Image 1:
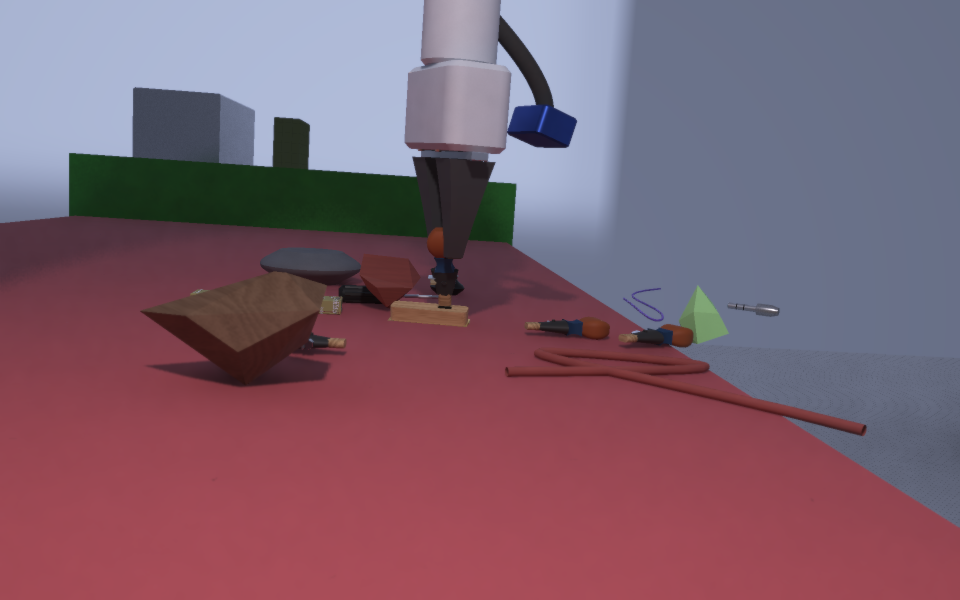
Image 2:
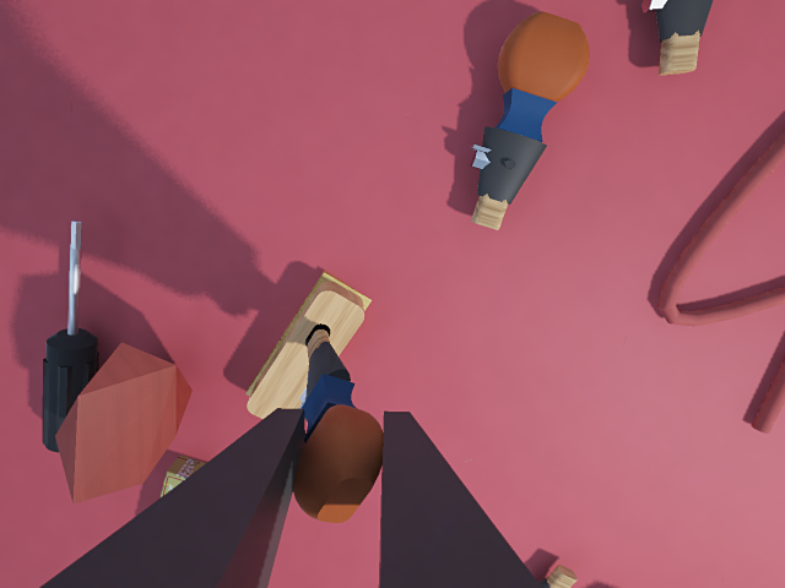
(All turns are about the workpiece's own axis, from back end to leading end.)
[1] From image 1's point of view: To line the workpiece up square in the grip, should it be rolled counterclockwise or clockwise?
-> counterclockwise
